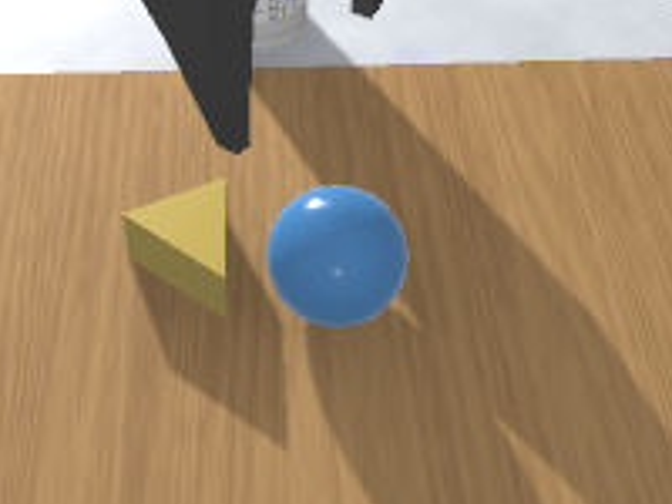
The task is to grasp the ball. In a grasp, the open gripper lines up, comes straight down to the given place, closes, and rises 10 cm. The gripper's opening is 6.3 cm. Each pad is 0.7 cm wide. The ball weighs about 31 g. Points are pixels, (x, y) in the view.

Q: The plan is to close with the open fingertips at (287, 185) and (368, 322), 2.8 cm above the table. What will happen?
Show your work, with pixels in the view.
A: Way in: clear.
The fingers overlap it by 1.8 cm from their tips.
Width at the pads: 4.3 cm
Once gripped, the pads press on it about 10° from head-on.
Weight: about 31 g
Center of mass: (336, 255), 0.5 cm horizontally from the middle of where it's gripped
The pads can hold that.
Answer: It's held firmly, and lifts cleanly.
